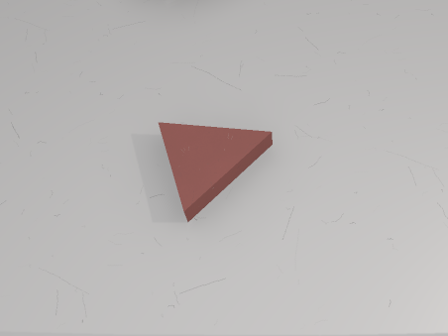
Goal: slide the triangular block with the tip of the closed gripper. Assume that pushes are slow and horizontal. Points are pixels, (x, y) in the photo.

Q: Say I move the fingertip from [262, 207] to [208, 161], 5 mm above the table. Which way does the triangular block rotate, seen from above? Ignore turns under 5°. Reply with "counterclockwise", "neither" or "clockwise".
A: neither
